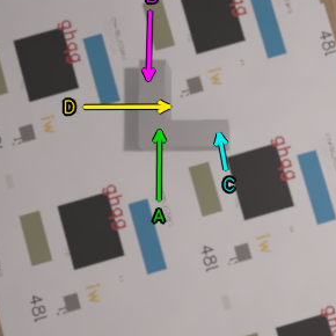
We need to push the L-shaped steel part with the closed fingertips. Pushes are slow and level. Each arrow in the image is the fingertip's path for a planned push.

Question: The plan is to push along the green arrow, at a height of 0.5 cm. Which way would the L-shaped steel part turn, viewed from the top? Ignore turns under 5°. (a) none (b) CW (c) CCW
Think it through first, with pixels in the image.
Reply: The push goes from [159, 199] to [159, 131].
In the image, it goes mostly up.
The center of mass is at [173, 118].
The push's line passes left of the center of mass.
Pushing up, left of the center of mass, turns it clockwise.
Answer: b
